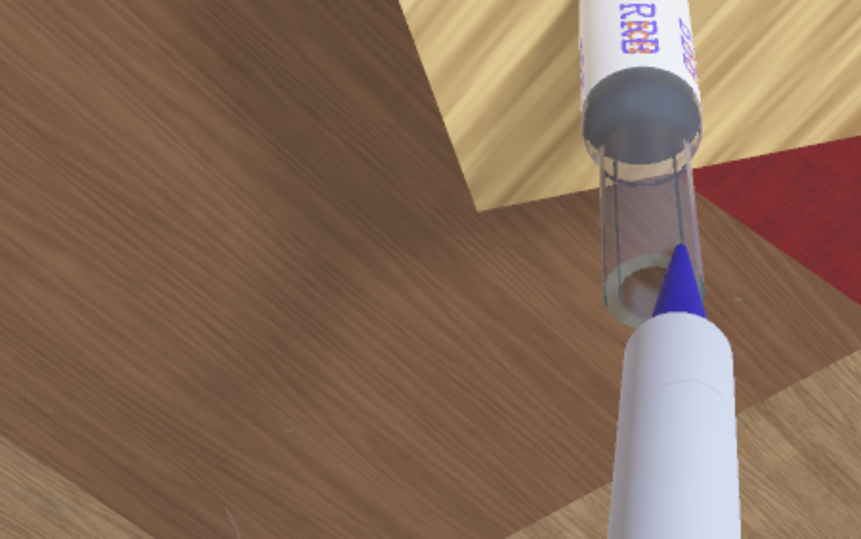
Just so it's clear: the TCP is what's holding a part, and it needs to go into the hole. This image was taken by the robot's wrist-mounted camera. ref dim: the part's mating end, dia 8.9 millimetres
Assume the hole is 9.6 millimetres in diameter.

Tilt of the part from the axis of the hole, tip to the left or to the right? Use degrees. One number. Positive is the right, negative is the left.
3
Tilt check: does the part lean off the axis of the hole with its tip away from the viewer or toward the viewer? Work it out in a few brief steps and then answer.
If it were straight, the part would be seen about 41° from end-on
It's seen about 25° from end-on
Its back end leans 41 - 25 = 16° toward the viewer, so its tip points away from the viewer
Answer: Away
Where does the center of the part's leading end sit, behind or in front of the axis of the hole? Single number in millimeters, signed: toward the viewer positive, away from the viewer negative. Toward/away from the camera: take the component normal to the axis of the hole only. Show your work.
Tip at (680, 250), hole at (654, 293)
Gap along the axis ≈ 0.4 mm
Pushed straight in, it lands at (680, 248)
Its miss has a component of 42.8 px toward the viewer
Scale that way ≈ 5.55 px/mm
Offset = 42.8 / 5.55 = 7.7 mm
Answer: 7.7
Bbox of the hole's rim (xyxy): [619, 266, 689, 318]
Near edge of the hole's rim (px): (651, 266)
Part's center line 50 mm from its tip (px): (676, 453)
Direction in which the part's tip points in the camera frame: [0.07, -0.35, 0.93]
